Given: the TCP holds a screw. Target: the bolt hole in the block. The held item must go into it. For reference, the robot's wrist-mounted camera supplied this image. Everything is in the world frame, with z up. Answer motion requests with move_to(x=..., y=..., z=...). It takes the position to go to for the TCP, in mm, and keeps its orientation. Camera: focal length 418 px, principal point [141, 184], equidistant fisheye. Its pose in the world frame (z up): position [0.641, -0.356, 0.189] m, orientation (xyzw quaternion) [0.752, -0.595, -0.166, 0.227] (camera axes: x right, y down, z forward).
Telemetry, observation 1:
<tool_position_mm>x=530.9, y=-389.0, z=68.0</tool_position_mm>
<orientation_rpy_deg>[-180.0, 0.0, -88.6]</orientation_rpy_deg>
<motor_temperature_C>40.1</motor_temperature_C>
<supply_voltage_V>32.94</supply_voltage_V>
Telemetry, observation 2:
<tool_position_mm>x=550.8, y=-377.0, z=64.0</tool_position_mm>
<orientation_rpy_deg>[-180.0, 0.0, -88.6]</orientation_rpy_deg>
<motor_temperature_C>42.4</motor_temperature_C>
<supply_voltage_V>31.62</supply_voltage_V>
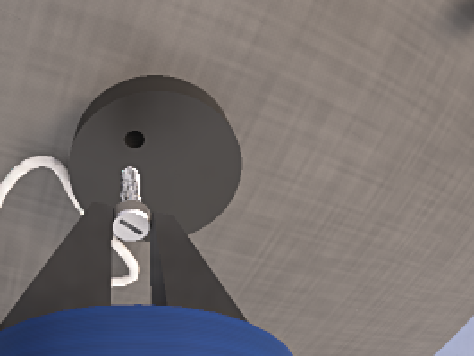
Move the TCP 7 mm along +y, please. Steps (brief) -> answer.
Now at x=550.8, y=-377.0, z=64.0
Move by x=0.0, y=7.0, z=0.0
x: 550.8 + 0.0 = 550.8
y: -377.0 + 7.0 = -370.0
z: 64.0 + 0.0 = 64.0
Final answer: move_to(x=550.8, y=-370.0, z=64.0)

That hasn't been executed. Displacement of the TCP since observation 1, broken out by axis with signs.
x=19.9, y=12.0, z=-4.0

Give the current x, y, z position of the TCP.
x=550.8, y=-377.0, z=64.0
